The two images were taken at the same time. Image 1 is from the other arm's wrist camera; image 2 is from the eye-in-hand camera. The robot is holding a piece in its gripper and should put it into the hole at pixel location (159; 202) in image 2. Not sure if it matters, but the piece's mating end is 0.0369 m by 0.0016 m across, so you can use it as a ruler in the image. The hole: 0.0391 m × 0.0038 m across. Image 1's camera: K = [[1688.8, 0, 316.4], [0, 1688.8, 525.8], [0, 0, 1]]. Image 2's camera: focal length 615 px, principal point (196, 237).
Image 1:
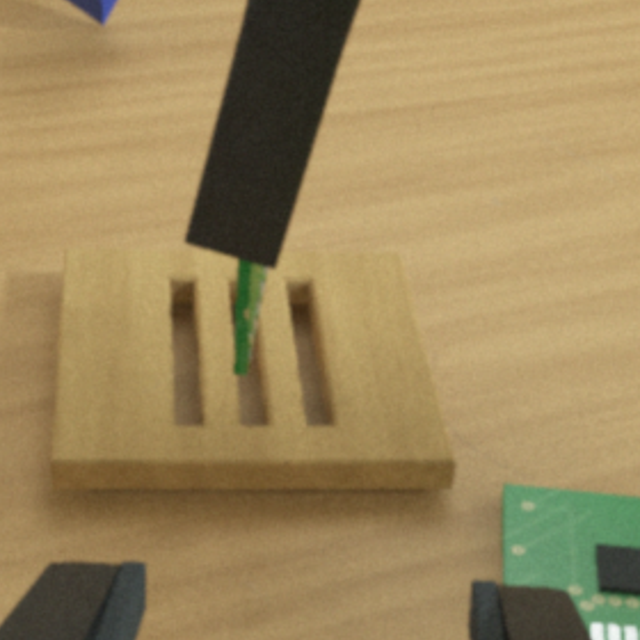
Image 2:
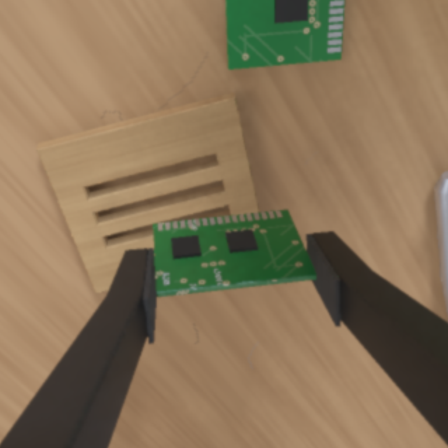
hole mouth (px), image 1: (247, 346)
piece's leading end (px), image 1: (256, 299)
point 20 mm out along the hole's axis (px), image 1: (252, 217)
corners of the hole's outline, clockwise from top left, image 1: (227, 277), (252, 278), (269, 423), (240, 423)
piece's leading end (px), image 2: (220, 218)
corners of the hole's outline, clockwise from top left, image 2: (94, 213), (222, 180), (225, 191), (98, 224)
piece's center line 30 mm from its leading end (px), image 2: (236, 283)
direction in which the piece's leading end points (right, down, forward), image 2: [-0.09, -0.52, 0.85]
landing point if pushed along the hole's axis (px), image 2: (213, 190)
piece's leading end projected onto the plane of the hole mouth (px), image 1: (251, 410)
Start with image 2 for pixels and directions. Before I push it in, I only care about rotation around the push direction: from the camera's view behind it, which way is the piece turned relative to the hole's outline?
Clockwise
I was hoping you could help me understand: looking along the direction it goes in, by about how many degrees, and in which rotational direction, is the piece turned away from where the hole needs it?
9° clockwise
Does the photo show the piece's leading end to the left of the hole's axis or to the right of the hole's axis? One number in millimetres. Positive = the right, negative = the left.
16.3
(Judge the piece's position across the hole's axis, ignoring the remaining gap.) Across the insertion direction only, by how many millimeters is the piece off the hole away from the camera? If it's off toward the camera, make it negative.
-1.4 mm
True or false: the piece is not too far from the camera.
True
